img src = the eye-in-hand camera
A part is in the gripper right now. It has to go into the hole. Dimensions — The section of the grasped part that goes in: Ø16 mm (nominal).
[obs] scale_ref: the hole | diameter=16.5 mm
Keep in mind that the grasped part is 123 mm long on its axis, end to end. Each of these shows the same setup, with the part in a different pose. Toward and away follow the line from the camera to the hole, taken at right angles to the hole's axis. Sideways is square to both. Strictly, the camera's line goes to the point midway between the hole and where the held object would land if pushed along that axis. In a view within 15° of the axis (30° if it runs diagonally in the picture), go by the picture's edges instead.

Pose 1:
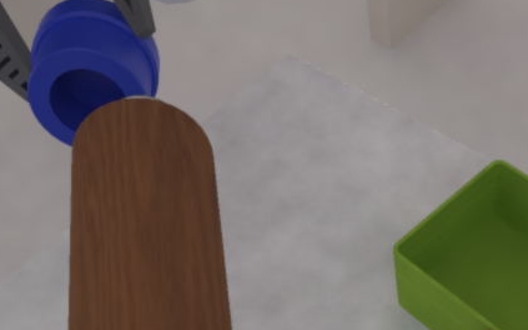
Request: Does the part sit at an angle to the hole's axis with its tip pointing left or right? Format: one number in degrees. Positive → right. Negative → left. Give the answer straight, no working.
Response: -4
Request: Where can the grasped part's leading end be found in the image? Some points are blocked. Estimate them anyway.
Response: (143, 126)
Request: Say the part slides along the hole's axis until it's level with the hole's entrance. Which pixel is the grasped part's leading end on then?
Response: (145, 105)

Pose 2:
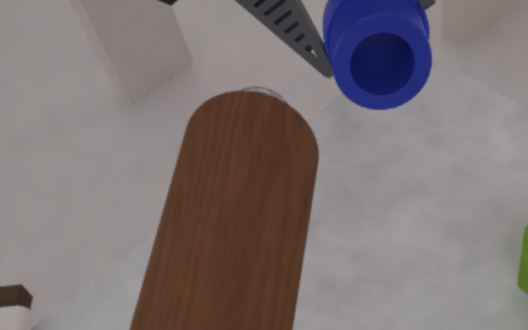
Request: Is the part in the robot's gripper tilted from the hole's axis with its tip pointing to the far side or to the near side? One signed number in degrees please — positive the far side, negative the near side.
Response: 0
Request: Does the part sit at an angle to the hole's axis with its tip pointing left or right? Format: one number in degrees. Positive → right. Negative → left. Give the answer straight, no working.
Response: +6
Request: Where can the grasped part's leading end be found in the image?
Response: (259, 118)
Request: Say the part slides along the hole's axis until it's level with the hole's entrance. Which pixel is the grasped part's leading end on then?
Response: (261, 61)

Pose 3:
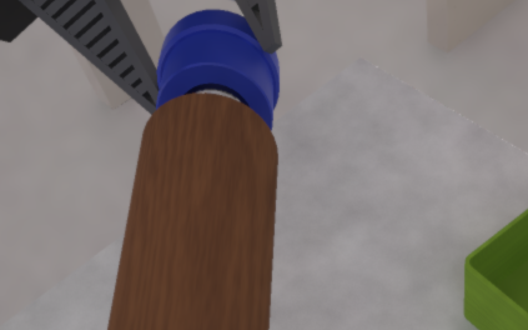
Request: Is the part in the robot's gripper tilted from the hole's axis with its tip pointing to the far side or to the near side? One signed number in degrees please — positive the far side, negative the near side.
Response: 0
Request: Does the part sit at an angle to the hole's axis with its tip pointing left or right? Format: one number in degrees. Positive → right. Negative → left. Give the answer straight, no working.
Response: 0
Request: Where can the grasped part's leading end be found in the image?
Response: (215, 120)
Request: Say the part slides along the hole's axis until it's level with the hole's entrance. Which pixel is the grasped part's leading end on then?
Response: (215, 118)

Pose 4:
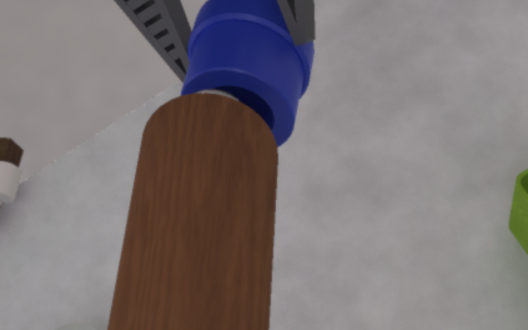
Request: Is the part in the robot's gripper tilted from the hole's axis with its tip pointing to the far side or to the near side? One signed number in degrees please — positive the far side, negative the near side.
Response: +17
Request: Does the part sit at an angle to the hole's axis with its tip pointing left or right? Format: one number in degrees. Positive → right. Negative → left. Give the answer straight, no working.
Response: -4
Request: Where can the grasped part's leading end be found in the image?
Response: (215, 120)
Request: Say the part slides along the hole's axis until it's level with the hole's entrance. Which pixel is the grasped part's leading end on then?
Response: (217, 112)

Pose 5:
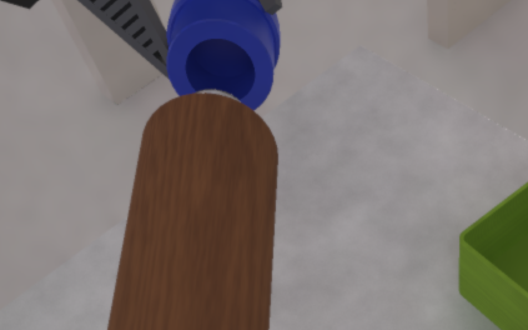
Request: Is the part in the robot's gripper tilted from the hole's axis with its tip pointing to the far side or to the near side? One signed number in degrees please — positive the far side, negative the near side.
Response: 0
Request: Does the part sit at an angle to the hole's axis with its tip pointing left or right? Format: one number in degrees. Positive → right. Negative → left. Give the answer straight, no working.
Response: 0
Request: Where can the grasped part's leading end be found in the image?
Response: (215, 120)
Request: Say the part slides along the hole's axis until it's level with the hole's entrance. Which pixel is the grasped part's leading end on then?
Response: (220, 73)
